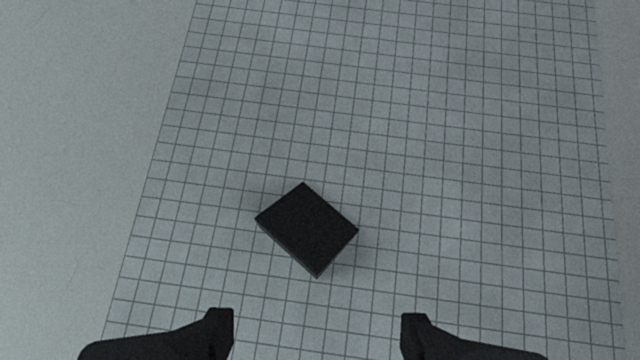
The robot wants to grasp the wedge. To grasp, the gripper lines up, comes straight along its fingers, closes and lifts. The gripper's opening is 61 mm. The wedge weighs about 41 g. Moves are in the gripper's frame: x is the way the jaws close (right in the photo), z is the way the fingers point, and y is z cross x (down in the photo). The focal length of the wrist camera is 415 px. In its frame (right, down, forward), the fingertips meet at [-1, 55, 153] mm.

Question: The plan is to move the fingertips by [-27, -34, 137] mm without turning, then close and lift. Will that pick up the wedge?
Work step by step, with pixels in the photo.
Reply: Open fingertips: [237, 185] and [326, 187]
Their height above the table: 27 mm
Way in: clear.
Between the pads: nothing. They close 7 mm to the side of it.
Answer: No.
